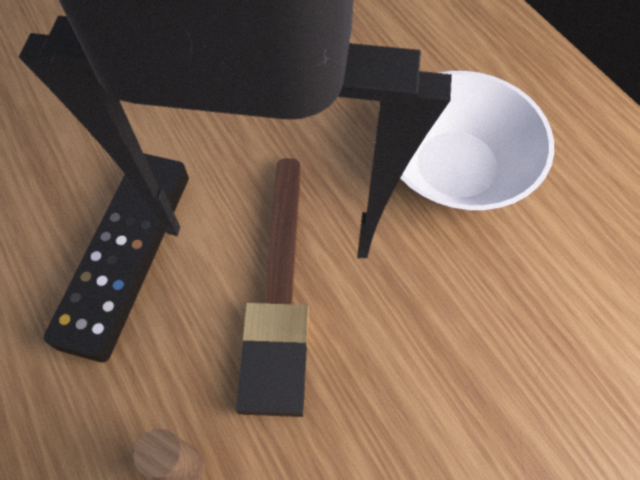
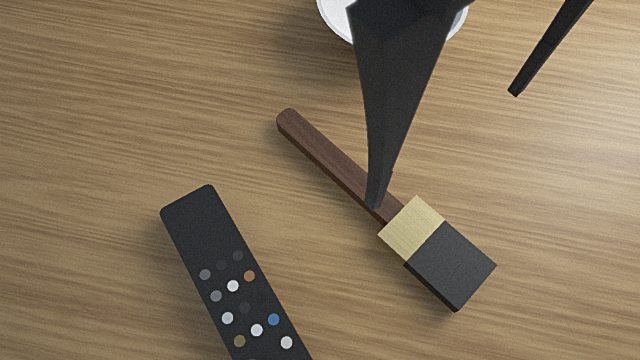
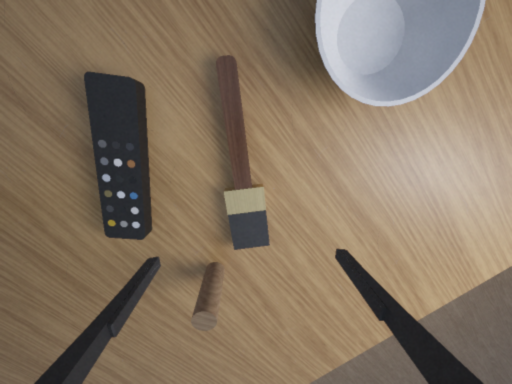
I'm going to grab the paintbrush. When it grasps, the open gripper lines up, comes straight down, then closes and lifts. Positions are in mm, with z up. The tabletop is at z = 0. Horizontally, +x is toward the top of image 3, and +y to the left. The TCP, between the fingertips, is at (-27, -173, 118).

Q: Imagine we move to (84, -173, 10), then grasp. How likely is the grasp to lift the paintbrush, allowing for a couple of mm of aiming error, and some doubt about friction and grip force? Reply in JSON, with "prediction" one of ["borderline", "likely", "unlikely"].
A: {"prediction": "borderline"}

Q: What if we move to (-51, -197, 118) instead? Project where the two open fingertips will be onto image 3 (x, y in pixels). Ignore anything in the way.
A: (210, 296) and (369, 288)

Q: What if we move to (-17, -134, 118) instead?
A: (76, 247) and (263, 239)

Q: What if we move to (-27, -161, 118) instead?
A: (135, 261) and (312, 253)

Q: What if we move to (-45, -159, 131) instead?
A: (125, 311) and (314, 301)

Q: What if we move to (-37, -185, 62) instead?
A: (206, 226) and (318, 222)

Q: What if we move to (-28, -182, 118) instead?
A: (178, 262) and (350, 254)

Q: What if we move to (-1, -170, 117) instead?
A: (145, 215) and (333, 209)

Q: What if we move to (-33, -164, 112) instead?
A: (149, 264) and (313, 257)
